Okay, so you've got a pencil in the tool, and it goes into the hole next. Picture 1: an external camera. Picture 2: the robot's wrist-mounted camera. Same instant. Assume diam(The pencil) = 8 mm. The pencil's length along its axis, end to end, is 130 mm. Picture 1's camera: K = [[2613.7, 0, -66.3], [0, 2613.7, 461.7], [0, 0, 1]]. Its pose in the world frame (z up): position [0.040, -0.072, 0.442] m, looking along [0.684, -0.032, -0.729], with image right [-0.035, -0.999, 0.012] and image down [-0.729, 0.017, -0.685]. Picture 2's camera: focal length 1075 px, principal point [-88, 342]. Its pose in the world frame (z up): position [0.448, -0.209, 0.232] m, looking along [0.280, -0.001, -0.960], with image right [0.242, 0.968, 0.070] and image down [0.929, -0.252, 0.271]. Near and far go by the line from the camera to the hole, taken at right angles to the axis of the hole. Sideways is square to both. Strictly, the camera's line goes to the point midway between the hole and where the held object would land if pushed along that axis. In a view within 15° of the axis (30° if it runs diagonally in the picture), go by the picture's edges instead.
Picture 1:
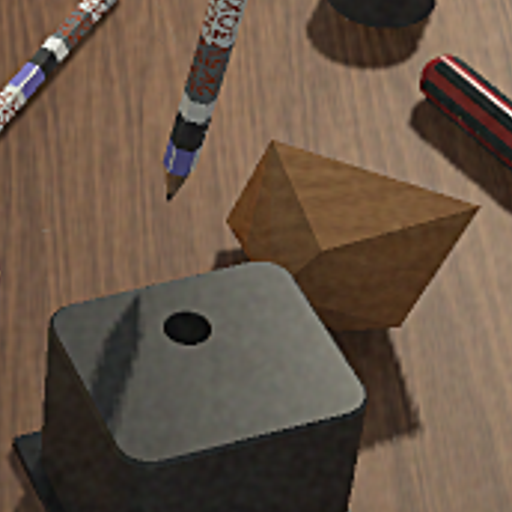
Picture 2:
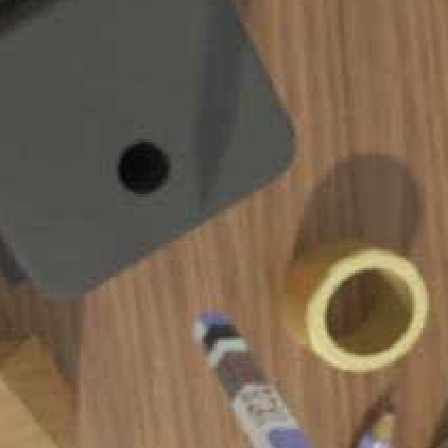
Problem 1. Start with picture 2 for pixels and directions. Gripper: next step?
Tilt the pencil's back end 7° toward the top of the picture and 6° away from the viewer, pivoting on its leading end. Shift the pencil 19 mm toward the top of the picture and 23 mm toward the viewer. Then slide it straight in.
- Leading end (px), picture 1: [168, 200]
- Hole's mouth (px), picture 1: [187, 328]
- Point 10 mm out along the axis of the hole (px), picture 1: [191, 297]
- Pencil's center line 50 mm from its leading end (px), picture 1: [218, 33]
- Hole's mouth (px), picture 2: [144, 167]
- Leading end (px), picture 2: [203, 313]
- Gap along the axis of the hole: 15 mm
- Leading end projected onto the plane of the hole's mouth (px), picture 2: [181, 296]
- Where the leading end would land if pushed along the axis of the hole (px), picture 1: [163, 245]
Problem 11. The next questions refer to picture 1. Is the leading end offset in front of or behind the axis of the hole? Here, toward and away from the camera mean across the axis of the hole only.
Behind
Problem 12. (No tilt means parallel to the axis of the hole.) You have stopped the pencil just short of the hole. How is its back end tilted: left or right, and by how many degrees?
Right, 9°
